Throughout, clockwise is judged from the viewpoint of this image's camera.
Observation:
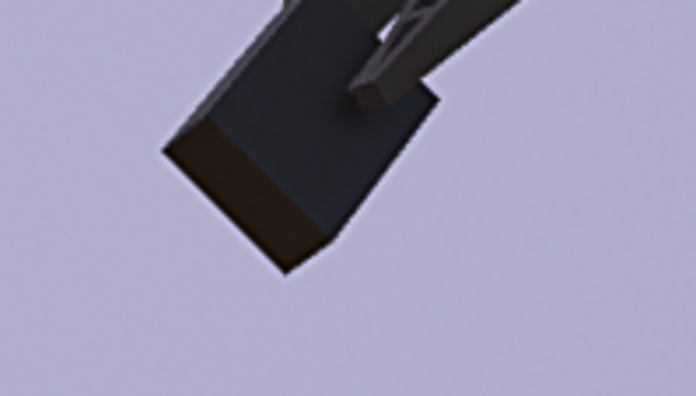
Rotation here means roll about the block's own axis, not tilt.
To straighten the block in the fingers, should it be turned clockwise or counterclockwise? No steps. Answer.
Clockwise
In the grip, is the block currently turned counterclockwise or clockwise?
Counterclockwise
